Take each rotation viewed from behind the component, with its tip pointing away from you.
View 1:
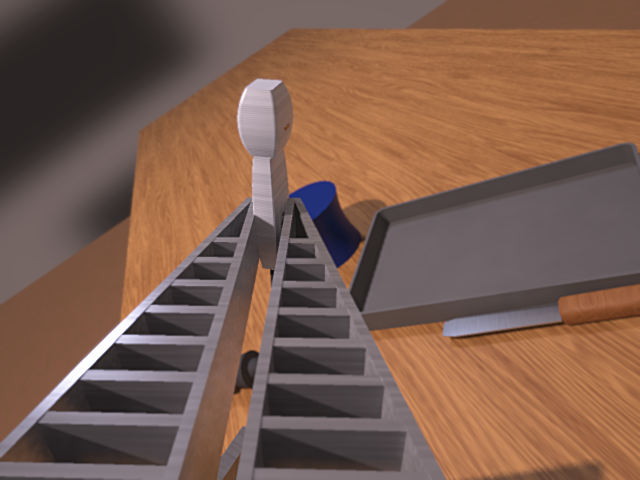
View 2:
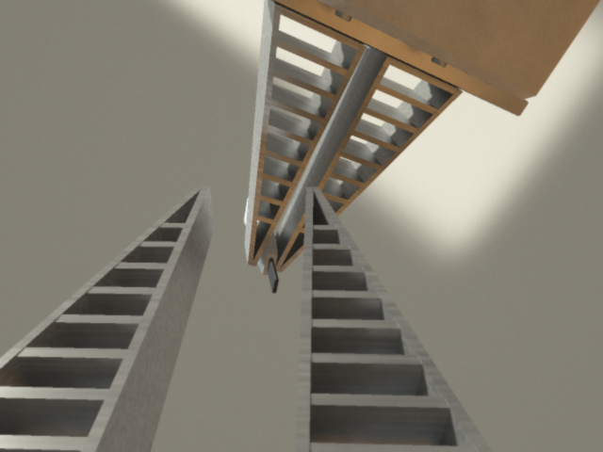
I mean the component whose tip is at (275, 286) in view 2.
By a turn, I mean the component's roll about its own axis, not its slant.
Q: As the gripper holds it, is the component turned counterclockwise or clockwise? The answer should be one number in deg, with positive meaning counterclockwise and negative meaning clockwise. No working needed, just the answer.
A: -12.9

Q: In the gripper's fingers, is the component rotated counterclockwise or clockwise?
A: Clockwise
